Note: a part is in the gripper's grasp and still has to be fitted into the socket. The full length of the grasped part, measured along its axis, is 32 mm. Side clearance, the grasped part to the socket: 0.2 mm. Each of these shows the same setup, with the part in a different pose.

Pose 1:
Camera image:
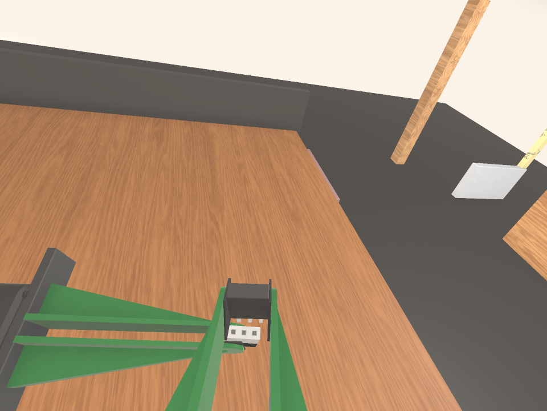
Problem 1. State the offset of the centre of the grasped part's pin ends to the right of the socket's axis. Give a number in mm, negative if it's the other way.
+2.1
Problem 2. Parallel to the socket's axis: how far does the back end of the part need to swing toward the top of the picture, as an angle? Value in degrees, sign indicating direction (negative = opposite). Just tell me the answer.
-8
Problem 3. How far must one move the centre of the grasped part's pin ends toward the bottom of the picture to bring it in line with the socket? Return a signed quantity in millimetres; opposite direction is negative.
+3.3
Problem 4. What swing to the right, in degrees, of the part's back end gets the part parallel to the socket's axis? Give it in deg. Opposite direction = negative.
+6
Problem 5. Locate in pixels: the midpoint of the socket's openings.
[243, 332]
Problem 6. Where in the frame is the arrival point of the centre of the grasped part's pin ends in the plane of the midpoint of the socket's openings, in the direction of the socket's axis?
[248, 325]
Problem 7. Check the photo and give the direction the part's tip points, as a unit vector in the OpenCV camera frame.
[-0.03, 0.65, 0.76]
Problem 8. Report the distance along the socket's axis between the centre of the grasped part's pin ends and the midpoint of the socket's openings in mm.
Can't tell exactly from nearly end-on: about 7 to 24 mm. A side view would help.

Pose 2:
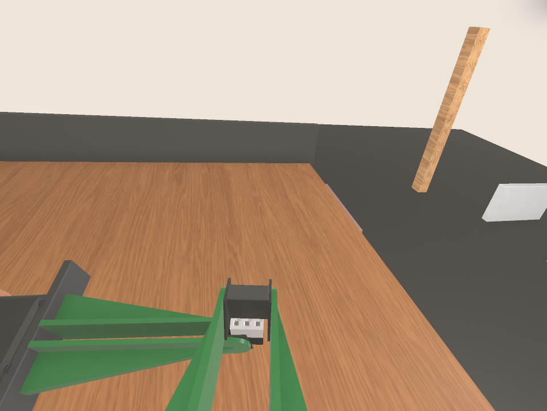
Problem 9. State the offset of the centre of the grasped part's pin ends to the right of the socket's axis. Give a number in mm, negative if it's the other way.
+1.6
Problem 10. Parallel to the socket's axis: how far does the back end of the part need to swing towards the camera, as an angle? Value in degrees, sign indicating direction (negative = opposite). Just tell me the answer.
-2
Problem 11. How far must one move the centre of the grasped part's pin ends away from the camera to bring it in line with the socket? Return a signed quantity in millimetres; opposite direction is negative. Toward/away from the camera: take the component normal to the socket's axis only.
+0.3
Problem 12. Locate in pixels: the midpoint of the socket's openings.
[246, 323]
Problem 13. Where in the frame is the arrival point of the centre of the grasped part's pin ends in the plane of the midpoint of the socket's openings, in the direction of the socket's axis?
[250, 323]
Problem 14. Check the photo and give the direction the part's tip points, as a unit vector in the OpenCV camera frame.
[-0.03, 0.62, 0.78]
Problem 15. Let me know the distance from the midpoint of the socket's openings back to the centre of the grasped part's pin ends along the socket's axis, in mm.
5.0 mm
